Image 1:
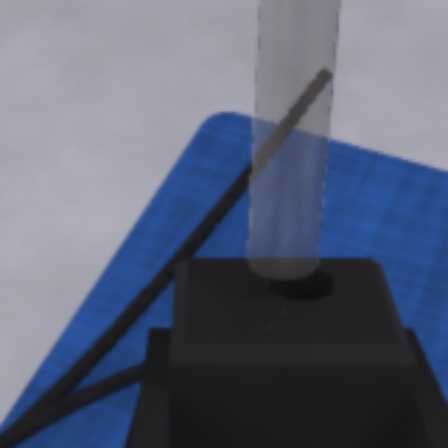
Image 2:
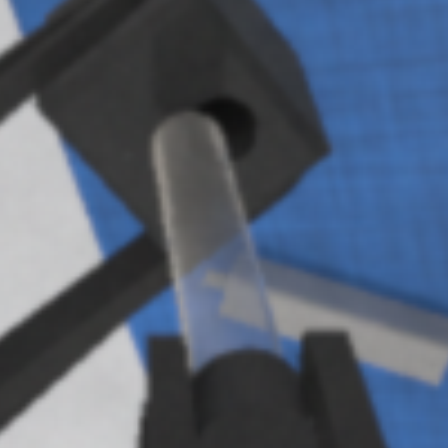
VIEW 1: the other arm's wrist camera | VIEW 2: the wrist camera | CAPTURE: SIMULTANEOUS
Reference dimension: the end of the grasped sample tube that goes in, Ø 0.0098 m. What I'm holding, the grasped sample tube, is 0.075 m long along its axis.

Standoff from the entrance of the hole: 4.9 mm
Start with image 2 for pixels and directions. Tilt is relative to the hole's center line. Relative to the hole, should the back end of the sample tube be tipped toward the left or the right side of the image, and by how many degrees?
Toward the left side, 2 degrees
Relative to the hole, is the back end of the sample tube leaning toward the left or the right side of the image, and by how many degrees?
Toward the right side, 2 degrees
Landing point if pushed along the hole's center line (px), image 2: (185, 130)
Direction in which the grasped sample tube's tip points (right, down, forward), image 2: [-0.06, -0.52, 0.85]
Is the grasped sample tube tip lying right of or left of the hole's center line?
Left
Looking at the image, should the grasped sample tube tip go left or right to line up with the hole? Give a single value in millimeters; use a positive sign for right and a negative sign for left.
5.0
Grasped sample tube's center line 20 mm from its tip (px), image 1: (291, 126)
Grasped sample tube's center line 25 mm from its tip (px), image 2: (204, 221)
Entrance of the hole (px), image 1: (301, 283)
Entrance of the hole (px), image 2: (221, 131)
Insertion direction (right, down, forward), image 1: [0.00, 0.84, 0.54]
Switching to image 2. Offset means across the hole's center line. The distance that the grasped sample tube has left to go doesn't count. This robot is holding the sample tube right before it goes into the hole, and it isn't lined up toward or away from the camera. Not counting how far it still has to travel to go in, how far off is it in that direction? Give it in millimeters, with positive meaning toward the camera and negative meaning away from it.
+1.0 mm
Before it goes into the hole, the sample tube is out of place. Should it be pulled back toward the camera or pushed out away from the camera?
Pushed out
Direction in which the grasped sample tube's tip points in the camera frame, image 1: [-0.02, 0.86, 0.51]
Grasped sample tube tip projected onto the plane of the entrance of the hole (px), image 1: (280, 296)
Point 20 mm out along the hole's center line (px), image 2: (232, 190)
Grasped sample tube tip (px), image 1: (282, 266)
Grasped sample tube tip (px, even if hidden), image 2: (187, 143)
